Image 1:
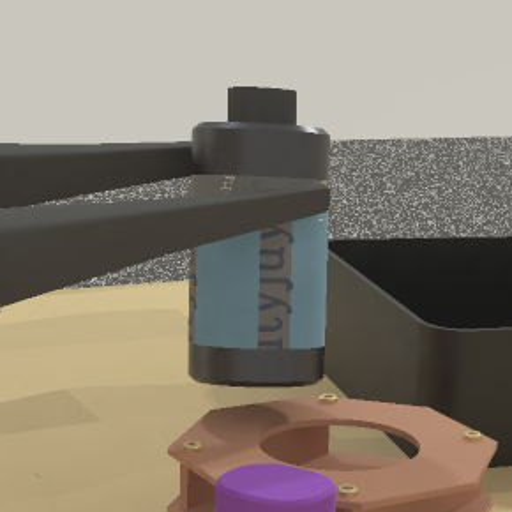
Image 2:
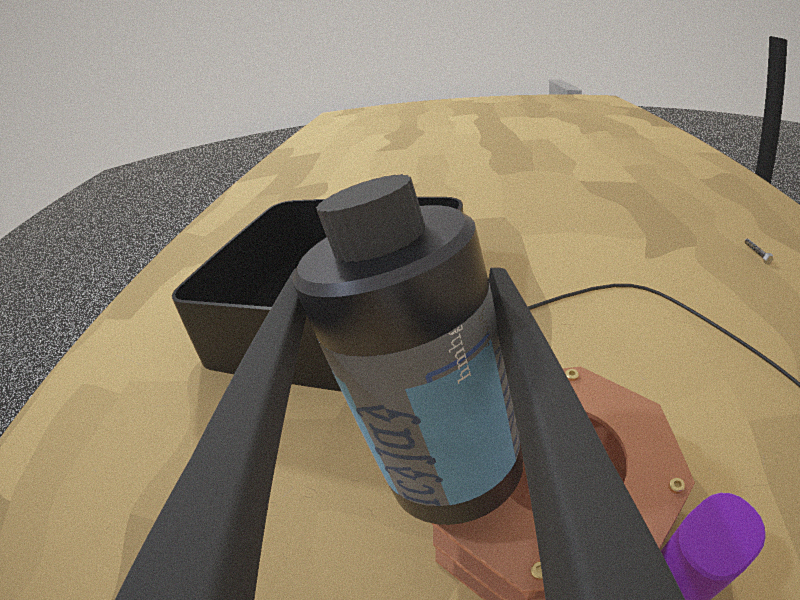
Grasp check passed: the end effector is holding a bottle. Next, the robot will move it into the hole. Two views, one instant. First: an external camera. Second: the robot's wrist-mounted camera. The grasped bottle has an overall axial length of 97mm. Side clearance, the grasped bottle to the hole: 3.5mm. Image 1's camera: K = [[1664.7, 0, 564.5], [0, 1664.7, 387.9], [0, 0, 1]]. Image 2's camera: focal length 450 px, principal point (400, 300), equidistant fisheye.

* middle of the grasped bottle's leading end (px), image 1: (256, 381)
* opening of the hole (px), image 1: (339, 443)
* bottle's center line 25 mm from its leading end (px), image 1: (257, 306)
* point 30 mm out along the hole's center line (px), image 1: (343, 354)
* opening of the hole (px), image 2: (561, 457)
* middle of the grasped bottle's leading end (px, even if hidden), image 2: (457, 471)
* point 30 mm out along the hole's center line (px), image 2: (573, 403)
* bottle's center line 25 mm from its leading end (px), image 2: (440, 421)
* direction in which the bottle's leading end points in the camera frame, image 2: [0.28, 0.85, 0.45]
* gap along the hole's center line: 11 mm
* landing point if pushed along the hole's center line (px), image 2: (458, 489)
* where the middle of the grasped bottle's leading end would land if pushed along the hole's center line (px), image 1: (255, 413)

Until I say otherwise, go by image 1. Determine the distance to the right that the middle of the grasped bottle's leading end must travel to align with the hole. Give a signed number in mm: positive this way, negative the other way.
28

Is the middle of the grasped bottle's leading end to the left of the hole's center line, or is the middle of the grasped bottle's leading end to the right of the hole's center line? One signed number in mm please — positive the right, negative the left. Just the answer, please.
-28

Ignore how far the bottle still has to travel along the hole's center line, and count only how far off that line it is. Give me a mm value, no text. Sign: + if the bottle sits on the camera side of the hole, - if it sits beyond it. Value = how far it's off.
-29

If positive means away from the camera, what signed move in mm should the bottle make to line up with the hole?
-29 mm

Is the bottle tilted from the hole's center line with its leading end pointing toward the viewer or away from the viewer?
toward

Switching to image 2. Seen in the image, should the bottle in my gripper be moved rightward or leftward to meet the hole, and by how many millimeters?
Rightward, 36 mm

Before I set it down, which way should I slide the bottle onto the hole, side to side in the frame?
Right
